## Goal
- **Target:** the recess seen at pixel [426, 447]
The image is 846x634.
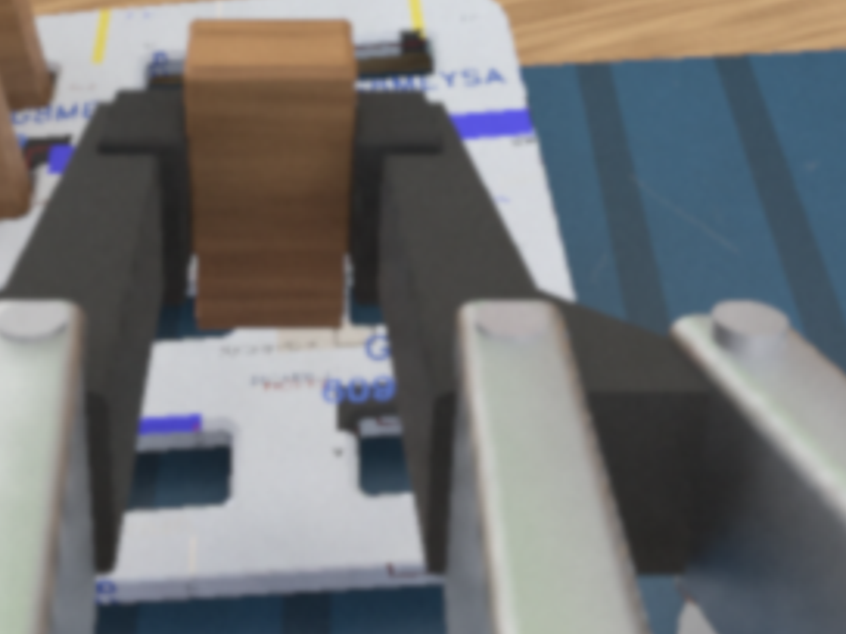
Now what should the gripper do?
Swing the gripped workpiece's rear end 6° to the left, pivoting on its tip. Shift the gripped workpiece 16 mm to the right and 5 mm away from the viewer. Then slide it straight in.
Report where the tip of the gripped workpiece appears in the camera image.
(270, 302)
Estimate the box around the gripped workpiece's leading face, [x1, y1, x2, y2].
[202, 275, 338, 331]
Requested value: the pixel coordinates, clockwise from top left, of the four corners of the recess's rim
(353, 414), (491, 405), (503, 483), (358, 492)
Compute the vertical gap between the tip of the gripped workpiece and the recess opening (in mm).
35 mm
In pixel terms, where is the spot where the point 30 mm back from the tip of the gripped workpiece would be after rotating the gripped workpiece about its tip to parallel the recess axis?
(236, 82)
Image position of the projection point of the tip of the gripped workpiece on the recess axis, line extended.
(416, 254)
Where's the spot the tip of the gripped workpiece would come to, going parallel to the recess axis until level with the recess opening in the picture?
(300, 493)
